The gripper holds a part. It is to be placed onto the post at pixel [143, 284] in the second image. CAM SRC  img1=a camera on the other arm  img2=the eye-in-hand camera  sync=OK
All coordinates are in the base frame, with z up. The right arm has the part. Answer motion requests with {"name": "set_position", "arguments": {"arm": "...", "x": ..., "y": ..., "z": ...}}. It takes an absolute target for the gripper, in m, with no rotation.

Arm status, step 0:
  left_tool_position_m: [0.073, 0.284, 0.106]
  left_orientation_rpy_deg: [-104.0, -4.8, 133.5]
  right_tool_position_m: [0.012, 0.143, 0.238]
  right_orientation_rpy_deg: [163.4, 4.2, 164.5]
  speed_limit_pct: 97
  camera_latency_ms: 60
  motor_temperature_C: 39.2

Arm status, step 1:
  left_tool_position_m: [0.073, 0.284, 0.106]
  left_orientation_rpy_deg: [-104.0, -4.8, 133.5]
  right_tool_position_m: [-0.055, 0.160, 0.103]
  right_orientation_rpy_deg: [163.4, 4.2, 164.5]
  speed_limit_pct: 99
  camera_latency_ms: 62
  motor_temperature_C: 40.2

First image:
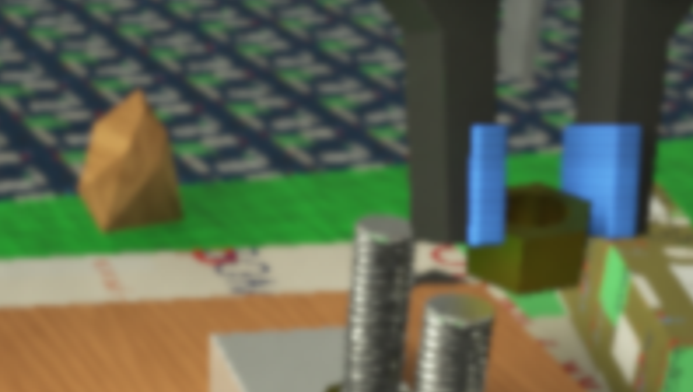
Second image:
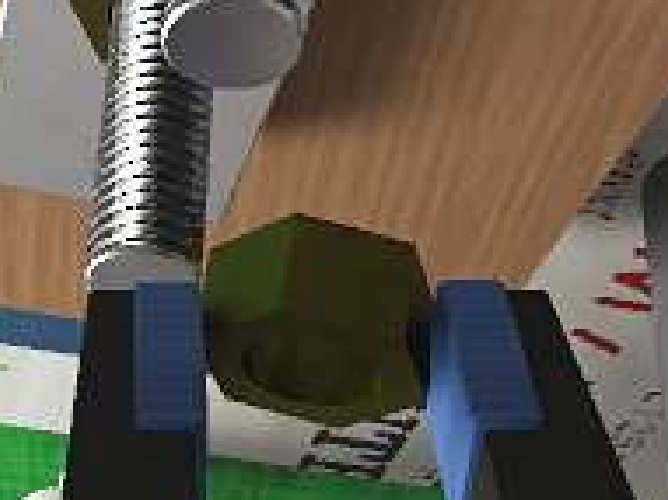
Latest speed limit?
99%
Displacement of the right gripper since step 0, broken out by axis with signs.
[-0.067, 0.017, -0.135]
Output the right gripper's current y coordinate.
0.160 m
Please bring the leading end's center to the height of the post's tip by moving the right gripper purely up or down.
{"name": "set_position", "arguments": {"arm": "right", "x": -0.055, "y": 0.160, "z": 0.101}}
